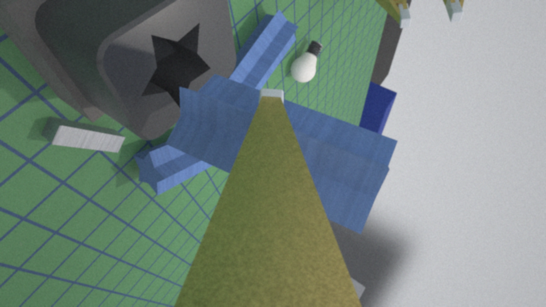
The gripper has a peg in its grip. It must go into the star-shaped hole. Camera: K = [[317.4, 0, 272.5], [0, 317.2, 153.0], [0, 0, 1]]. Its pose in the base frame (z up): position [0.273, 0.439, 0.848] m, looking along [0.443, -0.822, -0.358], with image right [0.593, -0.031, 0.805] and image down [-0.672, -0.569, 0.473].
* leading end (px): [196, 115]
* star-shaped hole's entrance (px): [178, 67]
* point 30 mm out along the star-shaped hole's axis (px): [228, 94]
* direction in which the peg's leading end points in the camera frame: [-0.89, -0.37, 0.28]
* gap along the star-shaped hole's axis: 20.6 mm
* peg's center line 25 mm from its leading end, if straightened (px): [240, 141]
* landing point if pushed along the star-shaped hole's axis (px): [163, 95]

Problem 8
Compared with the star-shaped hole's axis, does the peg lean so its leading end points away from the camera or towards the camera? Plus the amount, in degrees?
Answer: 5° towards

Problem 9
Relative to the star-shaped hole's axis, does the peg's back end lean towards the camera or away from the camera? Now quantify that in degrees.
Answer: 5° away

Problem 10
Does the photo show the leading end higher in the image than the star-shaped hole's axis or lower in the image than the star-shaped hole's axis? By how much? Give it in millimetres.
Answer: 14.3 mm lower

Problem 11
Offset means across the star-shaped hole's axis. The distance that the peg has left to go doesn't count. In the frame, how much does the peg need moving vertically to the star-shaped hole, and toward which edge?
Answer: 14.3 mm, toward the top edge

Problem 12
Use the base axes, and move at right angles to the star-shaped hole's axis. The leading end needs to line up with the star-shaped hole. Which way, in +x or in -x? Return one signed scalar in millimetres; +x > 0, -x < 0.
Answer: 12.3

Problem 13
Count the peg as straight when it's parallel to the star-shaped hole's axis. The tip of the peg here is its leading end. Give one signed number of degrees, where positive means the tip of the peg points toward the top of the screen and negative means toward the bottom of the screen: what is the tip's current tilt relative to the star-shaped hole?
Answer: -7

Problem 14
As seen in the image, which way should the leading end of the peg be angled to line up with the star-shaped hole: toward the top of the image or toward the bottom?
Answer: top

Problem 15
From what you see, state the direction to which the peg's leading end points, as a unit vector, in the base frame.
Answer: [-0.15, 0.01, -0.99]

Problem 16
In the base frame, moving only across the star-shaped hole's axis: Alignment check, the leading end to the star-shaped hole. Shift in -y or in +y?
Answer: +y

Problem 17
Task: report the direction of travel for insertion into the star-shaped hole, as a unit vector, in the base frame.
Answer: [0.00, 0.00, -1.00]

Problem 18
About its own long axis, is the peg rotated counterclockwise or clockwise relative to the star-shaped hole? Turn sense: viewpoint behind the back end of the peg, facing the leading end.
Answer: clockwise

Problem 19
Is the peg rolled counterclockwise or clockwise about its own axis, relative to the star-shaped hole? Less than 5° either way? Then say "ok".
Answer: clockwise

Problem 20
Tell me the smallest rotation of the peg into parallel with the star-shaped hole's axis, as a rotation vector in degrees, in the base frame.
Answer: [-1, -9, 0]
